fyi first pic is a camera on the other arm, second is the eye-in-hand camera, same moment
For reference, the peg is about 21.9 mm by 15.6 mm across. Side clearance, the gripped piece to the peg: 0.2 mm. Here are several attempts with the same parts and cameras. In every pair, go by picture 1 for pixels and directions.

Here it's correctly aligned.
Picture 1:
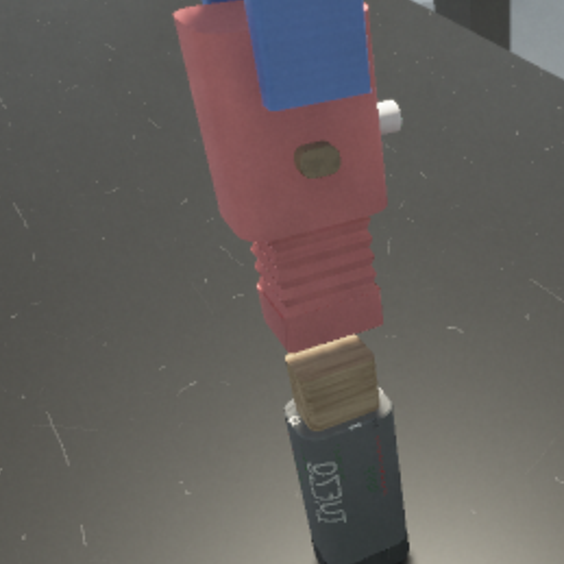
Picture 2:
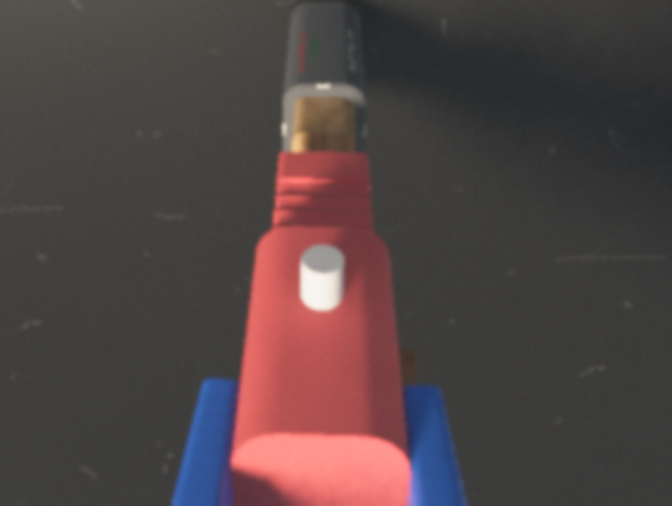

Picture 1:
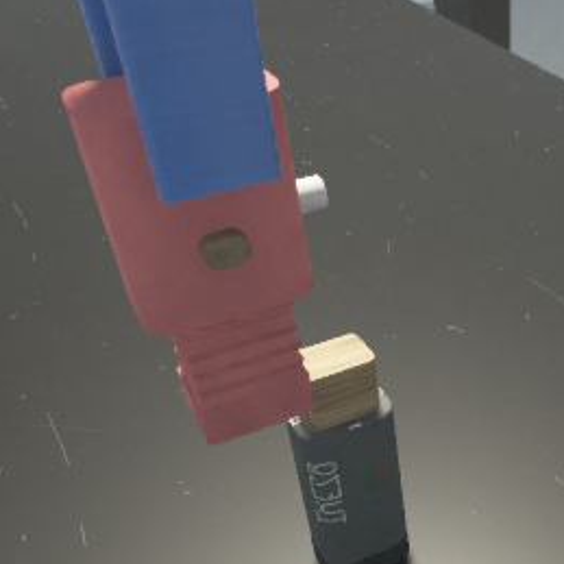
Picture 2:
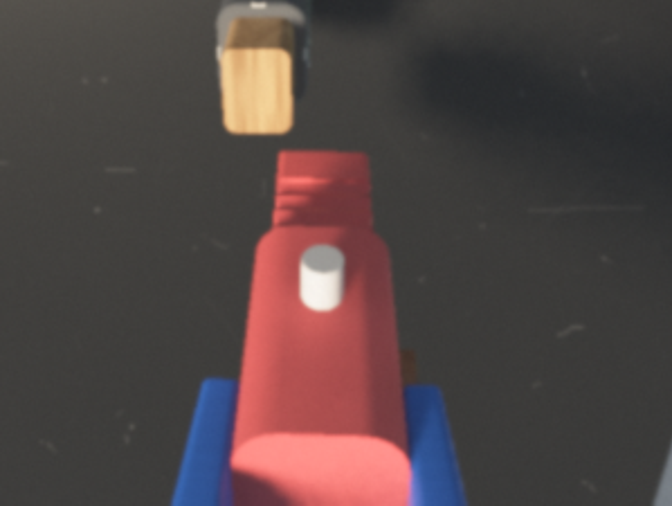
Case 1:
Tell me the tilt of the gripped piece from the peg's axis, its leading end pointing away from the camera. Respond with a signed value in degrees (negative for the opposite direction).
0
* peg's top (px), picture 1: [329, 357]

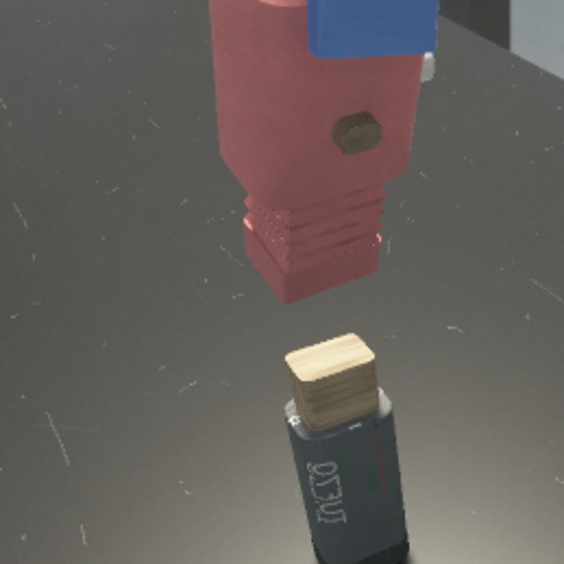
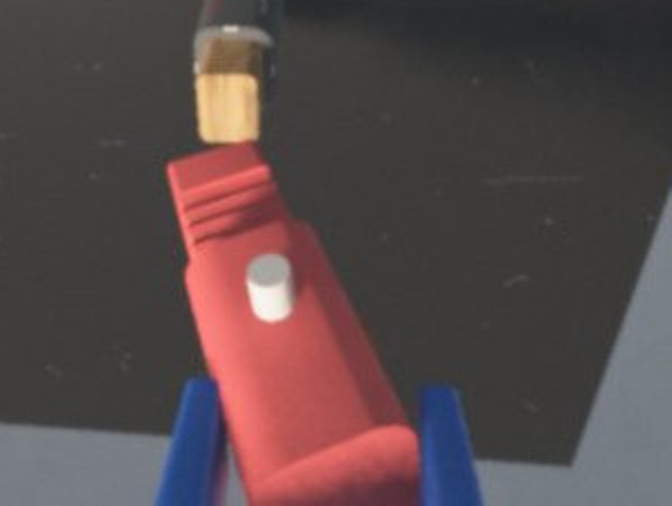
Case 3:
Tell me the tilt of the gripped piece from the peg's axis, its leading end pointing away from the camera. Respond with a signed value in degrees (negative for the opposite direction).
19
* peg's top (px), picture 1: [329, 357]

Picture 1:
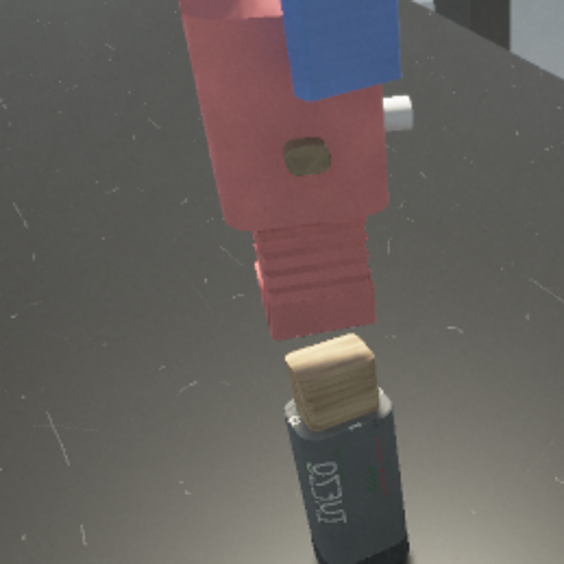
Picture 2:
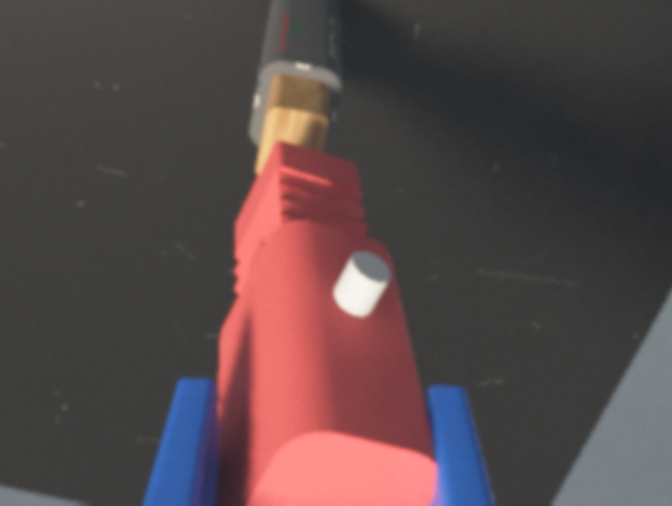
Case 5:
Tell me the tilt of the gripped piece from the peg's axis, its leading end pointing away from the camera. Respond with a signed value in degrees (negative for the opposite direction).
5
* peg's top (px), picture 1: [329, 357]

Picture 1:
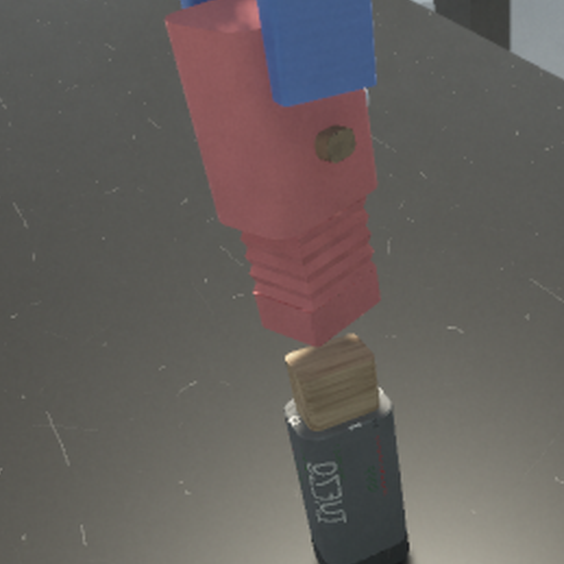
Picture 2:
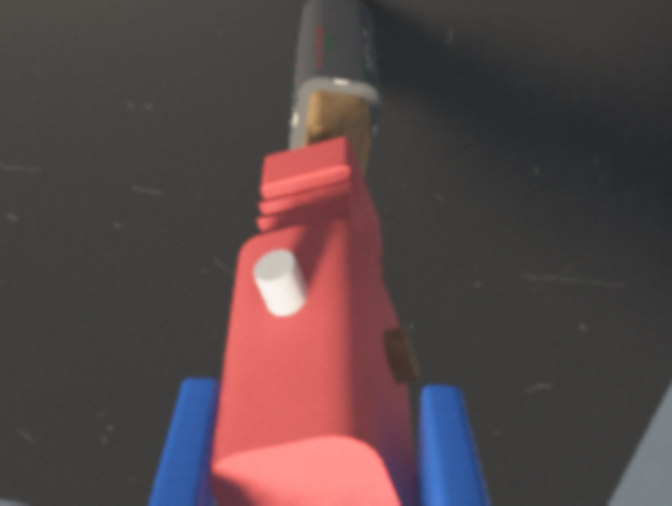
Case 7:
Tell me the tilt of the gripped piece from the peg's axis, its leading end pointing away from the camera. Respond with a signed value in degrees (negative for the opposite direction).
1
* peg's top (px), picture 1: [329, 357]
